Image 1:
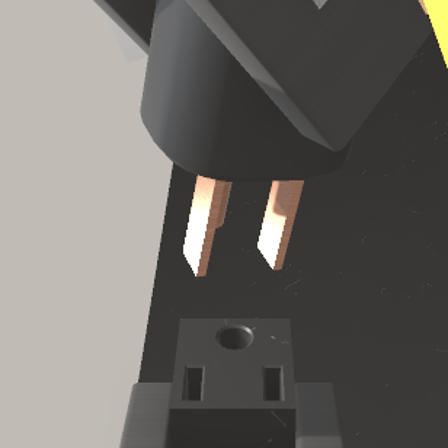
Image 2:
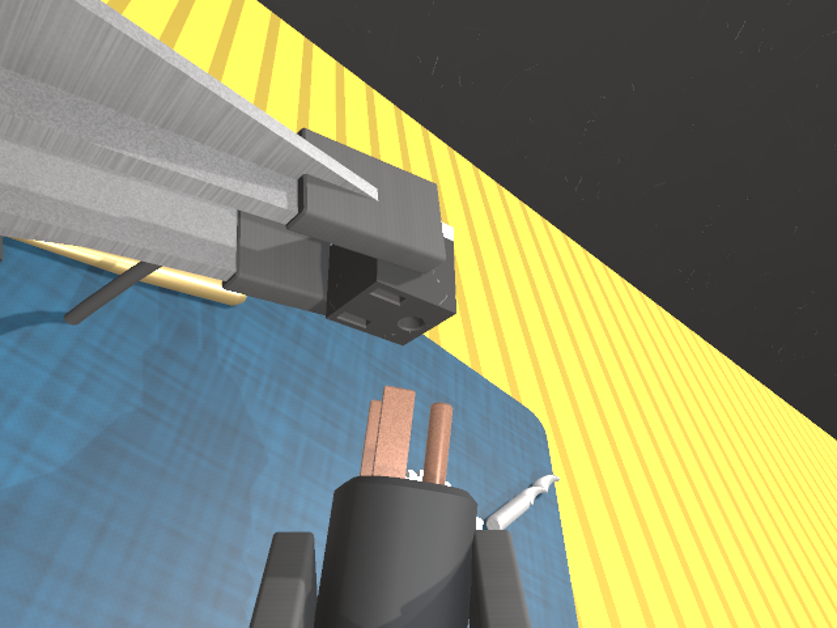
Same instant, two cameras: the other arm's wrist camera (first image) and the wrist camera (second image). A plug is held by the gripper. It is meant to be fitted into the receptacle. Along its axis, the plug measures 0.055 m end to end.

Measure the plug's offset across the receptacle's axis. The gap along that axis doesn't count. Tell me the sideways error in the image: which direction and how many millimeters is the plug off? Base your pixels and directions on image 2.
Right, 5 mm

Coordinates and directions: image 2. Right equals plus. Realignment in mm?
-5 mm

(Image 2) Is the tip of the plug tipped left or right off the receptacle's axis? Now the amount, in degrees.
7° right

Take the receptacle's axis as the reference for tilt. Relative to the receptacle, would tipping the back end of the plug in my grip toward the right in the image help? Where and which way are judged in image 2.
Yes

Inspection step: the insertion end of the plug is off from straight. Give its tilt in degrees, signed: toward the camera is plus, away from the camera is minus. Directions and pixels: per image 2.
8°

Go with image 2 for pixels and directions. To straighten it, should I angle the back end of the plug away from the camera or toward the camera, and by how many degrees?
Toward the camera, 8 degrees

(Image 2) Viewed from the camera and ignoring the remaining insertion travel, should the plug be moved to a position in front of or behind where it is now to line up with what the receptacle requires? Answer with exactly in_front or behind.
in_front

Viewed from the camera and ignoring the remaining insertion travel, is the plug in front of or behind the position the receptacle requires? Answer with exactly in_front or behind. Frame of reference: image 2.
behind

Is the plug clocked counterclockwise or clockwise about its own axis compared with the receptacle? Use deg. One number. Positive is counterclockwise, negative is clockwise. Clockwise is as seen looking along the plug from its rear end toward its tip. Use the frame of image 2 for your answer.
22

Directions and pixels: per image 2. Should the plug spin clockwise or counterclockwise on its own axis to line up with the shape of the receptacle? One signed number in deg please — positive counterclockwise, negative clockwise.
-22
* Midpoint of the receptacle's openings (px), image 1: (234, 360)
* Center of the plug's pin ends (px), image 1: (220, 243)
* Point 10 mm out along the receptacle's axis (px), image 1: (233, 311)
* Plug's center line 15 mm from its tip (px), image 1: (238, 162)
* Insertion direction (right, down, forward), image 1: [0.00, 0.90, 0.43]
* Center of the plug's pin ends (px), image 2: (415, 399)
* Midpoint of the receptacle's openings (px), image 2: (391, 316)
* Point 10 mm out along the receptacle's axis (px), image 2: (390, 356)
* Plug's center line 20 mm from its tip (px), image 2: (403, 496)
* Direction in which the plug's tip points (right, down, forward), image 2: [0.11, -0.92, 0.37]
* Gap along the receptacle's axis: 0.020 m
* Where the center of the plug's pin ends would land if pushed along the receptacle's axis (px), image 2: (414, 319)
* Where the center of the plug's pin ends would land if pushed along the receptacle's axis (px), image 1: (222, 340)
